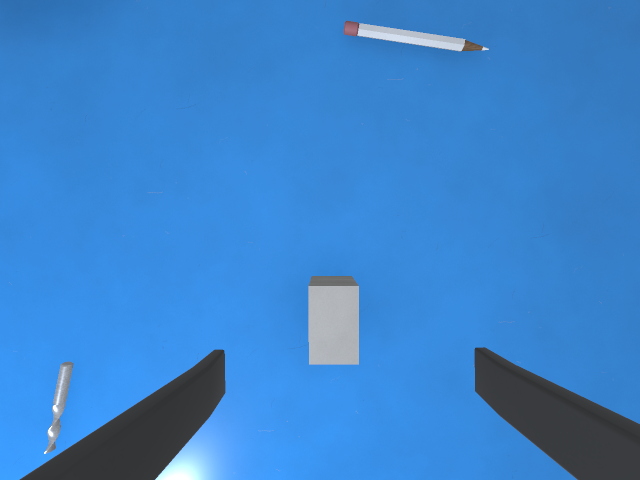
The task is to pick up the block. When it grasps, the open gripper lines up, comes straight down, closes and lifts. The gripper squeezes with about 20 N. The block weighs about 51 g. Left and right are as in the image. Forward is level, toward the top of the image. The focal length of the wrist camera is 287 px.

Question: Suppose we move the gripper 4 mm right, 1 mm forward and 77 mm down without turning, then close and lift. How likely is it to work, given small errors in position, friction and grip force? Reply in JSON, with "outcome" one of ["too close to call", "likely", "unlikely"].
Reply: {"outcome": "likely"}

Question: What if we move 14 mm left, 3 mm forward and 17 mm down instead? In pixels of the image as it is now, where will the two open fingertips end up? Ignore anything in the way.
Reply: (209, 349) and (427, 347)

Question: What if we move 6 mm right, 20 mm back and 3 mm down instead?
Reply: (241, 412) and (483, 411)

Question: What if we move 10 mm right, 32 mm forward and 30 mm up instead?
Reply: (222, 316) and (556, 313)

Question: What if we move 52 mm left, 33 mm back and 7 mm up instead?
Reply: (92, 459) and (352, 458)
